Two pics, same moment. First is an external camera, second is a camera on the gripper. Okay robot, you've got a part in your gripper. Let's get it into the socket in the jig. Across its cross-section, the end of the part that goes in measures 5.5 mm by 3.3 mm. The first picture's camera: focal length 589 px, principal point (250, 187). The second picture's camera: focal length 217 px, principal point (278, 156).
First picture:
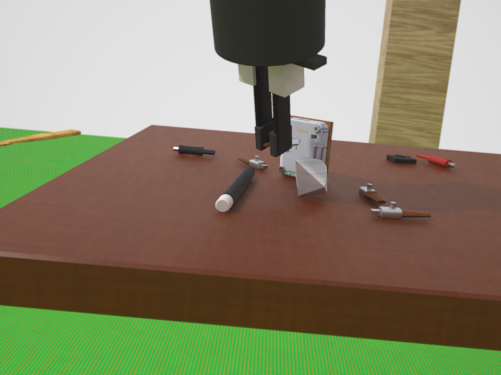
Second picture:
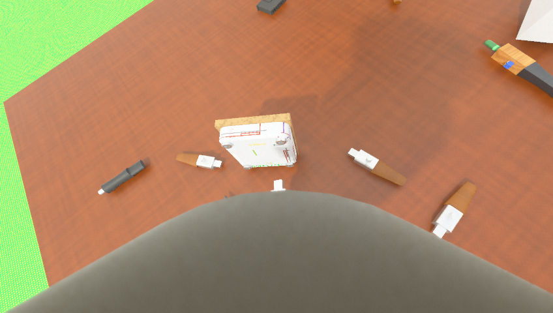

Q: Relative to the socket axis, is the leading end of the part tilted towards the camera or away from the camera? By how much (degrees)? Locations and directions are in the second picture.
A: Hard to tell from this view: probably between 10.0° towards and 20.0° away. A closer look or another angle would help.

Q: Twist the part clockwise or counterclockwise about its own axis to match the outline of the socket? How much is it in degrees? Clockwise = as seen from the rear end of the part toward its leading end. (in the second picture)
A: Can't tell exactly from this view: somewhere between 40.0° clockwise and 1.0° clockwise. I'd look again from closer, or from another side.

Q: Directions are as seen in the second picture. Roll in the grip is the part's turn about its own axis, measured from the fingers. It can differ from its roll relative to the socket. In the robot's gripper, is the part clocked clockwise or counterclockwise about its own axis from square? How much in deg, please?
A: Can't tell exactly from this view: somewhere between 4.0° clockwise and 35.0° counterclockwise. I'd look again from closer, or from another side.

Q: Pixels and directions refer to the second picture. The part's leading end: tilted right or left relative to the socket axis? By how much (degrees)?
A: Can't tell exactly from this view: probably between 12.0° left and 16.0° right. I'd look again from closer, or from another side.

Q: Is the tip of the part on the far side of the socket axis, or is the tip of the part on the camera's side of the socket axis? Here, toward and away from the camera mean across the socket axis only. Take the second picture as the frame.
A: Far side

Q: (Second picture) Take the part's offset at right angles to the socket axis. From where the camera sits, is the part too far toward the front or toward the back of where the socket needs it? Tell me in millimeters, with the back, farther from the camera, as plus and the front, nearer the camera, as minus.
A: +2.7 mm
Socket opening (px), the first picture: (313, 137)
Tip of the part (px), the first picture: (297, 141)
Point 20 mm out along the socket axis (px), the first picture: (300, 138)
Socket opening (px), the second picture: (278, 145)
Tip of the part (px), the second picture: (279, 180)
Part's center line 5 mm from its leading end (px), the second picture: (279, 188)
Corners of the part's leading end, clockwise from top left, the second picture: (273, 180), (281, 179), (284, 180), (276, 181)
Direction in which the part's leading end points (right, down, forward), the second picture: [-0.04, -0.92, 0.38]
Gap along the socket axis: 22.6 mm
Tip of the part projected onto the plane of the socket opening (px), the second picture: (279, 147)
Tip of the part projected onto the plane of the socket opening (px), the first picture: (313, 140)
